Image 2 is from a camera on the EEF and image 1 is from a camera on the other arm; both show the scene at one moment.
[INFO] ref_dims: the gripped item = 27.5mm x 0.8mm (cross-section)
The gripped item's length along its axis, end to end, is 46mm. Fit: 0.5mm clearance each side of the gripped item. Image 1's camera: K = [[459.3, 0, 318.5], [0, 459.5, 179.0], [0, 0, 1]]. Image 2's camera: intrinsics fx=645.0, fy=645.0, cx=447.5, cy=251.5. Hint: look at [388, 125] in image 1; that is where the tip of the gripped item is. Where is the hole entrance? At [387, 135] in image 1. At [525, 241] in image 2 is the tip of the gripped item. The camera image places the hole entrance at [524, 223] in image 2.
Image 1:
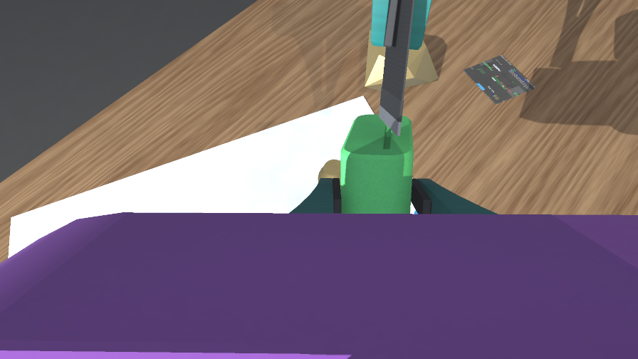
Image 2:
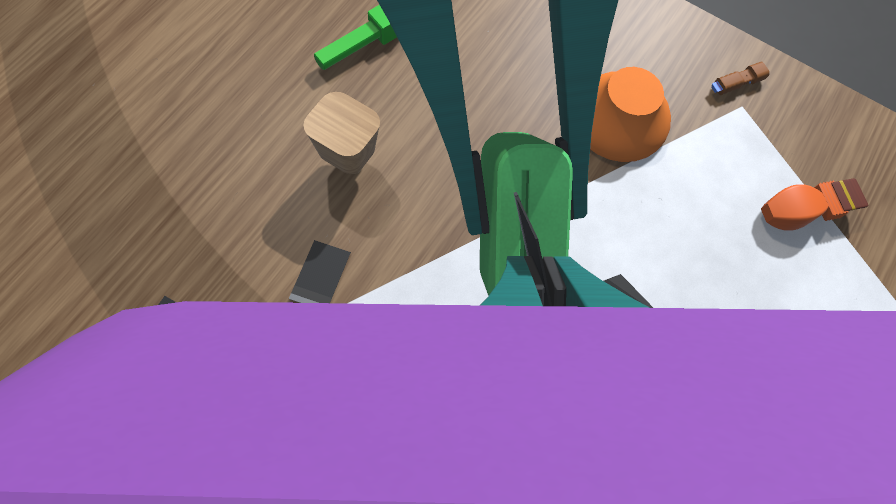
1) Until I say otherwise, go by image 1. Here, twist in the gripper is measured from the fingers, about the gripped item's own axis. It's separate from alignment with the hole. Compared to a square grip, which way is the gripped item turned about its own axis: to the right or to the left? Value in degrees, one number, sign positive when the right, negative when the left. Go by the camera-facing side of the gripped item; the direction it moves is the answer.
+13

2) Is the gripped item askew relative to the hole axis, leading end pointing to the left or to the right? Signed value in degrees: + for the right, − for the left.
-4

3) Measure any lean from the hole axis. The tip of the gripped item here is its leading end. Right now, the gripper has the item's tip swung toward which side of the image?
Left

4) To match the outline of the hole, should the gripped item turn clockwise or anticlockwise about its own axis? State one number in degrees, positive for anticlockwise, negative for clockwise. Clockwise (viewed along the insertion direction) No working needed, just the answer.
-14

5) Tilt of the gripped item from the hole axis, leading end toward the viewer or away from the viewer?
toward

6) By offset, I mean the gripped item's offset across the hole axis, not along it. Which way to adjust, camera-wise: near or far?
Near.

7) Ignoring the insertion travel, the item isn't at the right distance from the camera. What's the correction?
Bring it closer to the camera.

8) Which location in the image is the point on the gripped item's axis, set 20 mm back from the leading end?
[395, 59]

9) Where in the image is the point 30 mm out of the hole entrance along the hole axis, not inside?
[391, 31]

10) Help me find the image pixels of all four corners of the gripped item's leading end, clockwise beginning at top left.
[378, 116], [381, 117], [399, 135], [396, 135]

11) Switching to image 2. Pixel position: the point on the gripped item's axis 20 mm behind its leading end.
[534, 264]

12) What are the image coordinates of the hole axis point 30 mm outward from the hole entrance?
[547, 252]

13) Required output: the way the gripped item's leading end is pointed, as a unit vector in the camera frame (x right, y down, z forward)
[0.01, -0.29, 0.96]

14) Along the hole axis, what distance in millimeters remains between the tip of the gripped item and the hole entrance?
2.1 mm

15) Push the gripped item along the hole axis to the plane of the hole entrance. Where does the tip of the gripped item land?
[524, 239]

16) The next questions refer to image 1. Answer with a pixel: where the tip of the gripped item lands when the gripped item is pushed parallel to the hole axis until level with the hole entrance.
[388, 132]
